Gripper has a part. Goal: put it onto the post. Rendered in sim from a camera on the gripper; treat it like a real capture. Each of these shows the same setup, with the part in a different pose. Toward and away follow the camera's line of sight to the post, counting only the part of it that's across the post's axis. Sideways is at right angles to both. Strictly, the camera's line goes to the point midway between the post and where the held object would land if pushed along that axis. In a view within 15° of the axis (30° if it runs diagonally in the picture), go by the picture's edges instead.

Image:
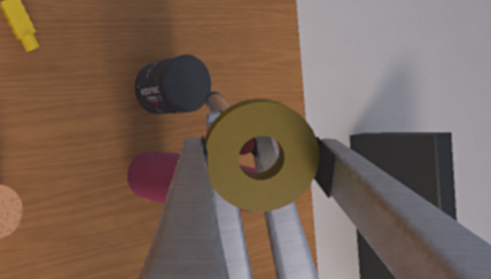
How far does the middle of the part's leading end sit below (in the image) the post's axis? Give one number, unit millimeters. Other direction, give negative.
1.9
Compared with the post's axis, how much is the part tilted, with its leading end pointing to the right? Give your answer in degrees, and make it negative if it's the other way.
0
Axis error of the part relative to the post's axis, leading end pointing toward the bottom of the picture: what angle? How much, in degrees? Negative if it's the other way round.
0
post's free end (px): [243, 144]
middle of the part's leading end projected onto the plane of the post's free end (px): [255, 150]

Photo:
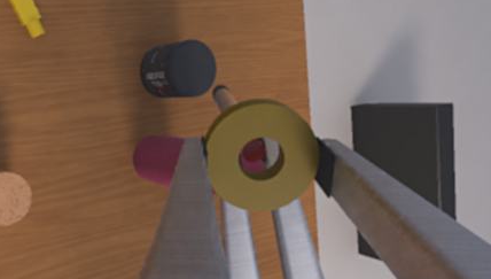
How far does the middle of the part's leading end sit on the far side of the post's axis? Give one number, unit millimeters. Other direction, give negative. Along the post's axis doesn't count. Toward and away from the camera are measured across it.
-1.8
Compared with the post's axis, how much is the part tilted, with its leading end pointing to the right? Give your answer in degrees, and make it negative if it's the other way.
0
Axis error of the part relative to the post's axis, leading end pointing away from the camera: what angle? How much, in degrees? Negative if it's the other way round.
0
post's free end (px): [253, 152]
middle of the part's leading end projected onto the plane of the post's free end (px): [253, 145]

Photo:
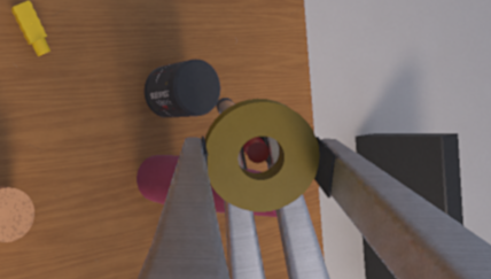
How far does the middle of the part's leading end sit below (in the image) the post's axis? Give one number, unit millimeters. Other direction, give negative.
-1.5
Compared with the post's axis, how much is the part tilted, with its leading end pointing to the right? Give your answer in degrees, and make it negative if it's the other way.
0
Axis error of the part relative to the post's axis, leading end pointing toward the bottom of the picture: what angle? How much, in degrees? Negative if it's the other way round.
0
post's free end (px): [258, 152]
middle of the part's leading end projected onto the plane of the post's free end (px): [254, 148]

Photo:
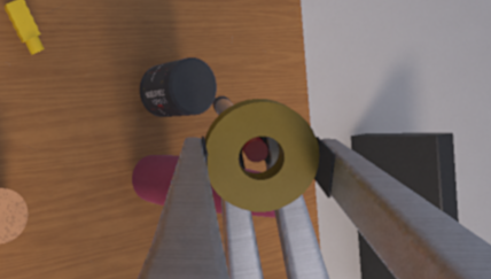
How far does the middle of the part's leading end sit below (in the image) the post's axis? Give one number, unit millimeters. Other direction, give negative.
0.0
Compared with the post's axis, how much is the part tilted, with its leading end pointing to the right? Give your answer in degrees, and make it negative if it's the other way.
0
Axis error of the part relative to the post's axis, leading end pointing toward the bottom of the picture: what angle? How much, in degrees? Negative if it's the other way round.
0
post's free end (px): [256, 151]
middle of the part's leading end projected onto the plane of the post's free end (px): [256, 151]

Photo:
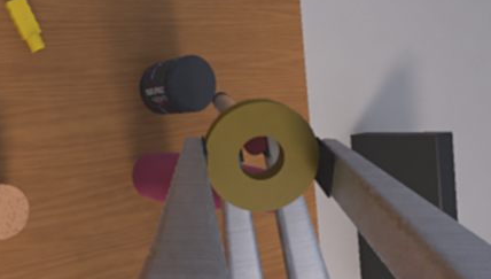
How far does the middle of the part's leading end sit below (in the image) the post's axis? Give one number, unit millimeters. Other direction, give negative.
1.5
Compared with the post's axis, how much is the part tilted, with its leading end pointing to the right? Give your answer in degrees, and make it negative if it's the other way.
0
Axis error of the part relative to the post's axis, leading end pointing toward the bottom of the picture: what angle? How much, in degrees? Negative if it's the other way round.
0
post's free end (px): [255, 144]
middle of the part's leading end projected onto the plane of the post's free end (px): [254, 149]

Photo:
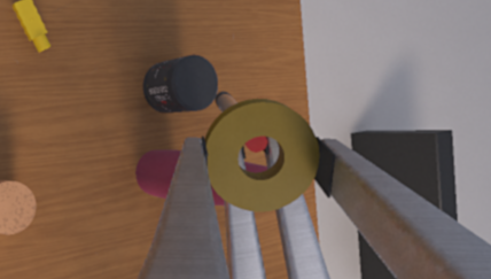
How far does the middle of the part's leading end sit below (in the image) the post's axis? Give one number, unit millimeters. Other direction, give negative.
0.3
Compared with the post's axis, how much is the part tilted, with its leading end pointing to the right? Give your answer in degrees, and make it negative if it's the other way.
0
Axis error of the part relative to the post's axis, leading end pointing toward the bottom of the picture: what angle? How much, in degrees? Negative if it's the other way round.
0
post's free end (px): [256, 142]
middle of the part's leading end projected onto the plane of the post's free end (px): [250, 142]

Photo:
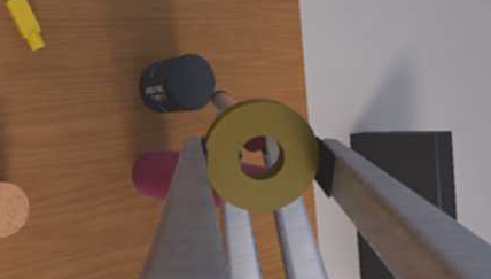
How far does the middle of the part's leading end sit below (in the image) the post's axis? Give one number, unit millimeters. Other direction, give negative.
2.0
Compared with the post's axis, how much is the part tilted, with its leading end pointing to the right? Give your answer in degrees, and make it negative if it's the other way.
0
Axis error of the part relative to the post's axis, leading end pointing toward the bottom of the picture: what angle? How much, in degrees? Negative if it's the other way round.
0
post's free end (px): [252, 141]
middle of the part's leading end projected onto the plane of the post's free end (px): [253, 147]
